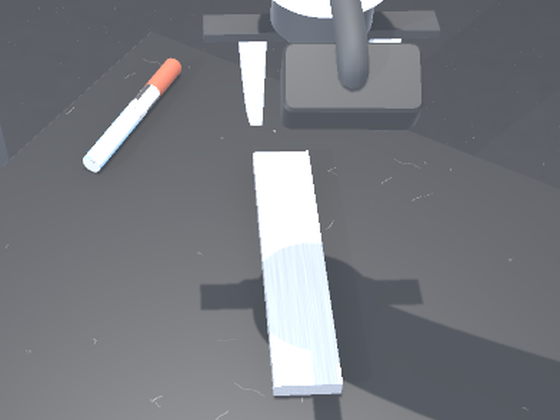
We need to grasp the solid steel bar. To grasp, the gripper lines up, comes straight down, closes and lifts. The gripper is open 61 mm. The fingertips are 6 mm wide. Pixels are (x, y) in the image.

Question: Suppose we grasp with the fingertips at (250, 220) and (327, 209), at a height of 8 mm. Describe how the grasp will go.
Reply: It swings in the fingers, since they grip too far from its center of mass.
